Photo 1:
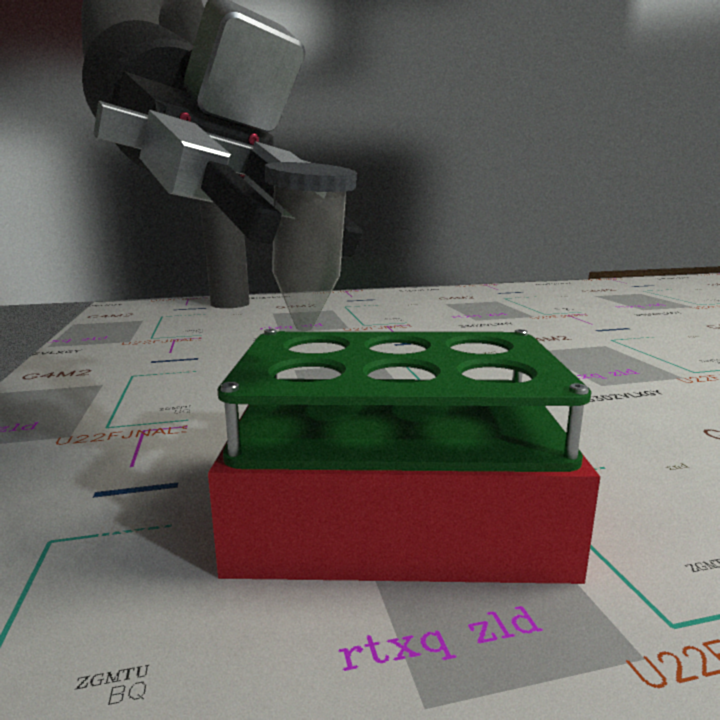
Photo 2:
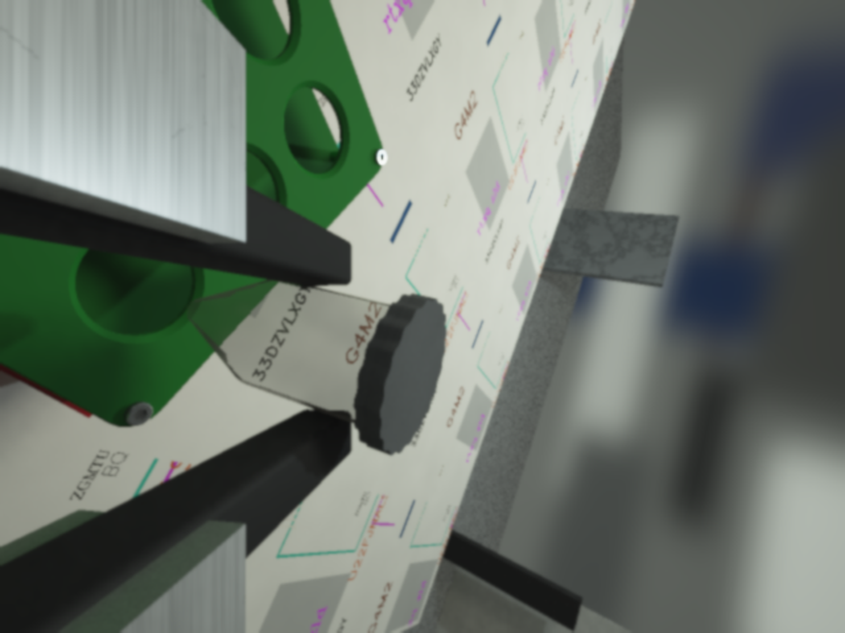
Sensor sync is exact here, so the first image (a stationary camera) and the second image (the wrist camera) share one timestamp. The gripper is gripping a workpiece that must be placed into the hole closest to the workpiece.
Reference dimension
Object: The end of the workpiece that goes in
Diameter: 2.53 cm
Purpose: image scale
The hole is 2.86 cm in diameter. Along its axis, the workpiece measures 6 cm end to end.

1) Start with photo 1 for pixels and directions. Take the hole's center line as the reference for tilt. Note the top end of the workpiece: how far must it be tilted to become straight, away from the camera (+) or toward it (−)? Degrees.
9°
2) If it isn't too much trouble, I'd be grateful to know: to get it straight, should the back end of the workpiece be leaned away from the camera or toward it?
Away
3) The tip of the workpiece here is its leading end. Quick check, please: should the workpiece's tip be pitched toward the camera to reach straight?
Yes
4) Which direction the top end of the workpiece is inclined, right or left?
It is inclined to the right.
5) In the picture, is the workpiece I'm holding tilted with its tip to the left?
Yes
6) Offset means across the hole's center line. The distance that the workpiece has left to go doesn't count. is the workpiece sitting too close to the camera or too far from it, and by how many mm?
too close to the camera, 4.9 mm
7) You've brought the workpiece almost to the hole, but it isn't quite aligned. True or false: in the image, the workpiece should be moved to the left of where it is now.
False
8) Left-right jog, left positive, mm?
-0.8 mm
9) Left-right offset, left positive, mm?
0.8 mm
